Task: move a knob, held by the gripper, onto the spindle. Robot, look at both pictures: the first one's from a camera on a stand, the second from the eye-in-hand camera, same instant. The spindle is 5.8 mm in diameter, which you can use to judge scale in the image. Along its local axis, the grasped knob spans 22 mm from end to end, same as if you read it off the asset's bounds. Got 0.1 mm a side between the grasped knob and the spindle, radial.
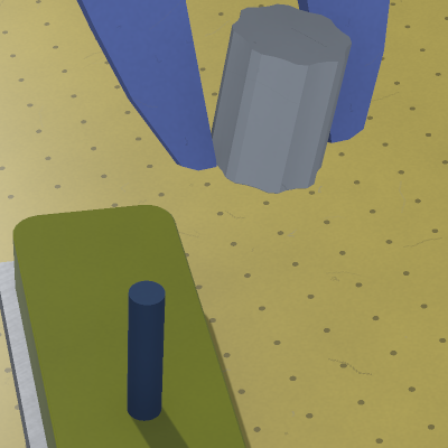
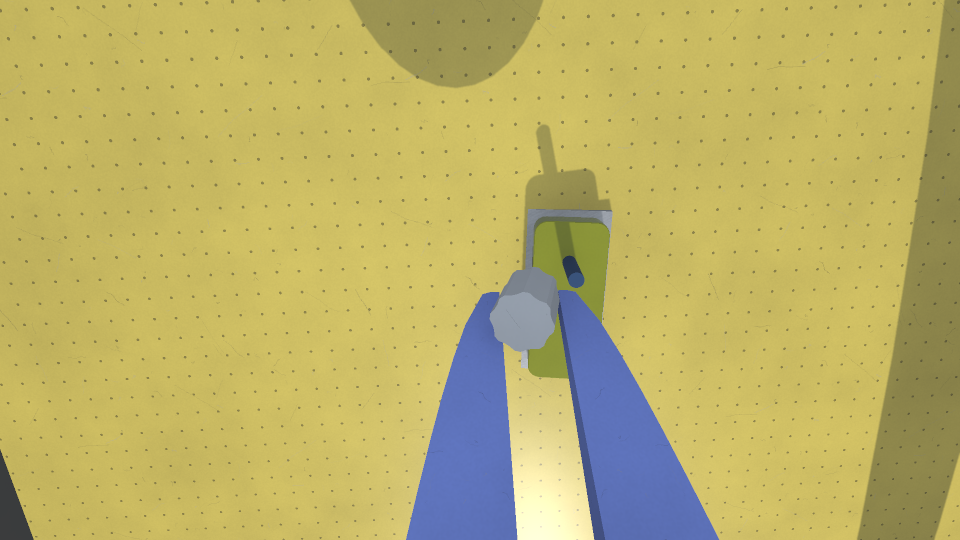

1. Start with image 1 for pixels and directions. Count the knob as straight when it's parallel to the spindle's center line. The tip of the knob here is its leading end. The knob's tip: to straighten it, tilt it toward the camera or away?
Away, by 5°.

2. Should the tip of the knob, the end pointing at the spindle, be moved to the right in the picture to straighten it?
Yes

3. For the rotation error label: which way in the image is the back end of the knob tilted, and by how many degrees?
Right, 7°

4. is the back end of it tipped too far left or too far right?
right

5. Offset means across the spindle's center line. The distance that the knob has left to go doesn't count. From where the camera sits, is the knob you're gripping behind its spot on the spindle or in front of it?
Behind

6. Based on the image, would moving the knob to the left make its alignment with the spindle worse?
No

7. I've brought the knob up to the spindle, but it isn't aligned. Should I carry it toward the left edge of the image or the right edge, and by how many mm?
The left edge, 17 mm

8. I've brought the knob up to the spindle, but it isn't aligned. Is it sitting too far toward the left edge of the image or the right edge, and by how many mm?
The right edge, 17 mm
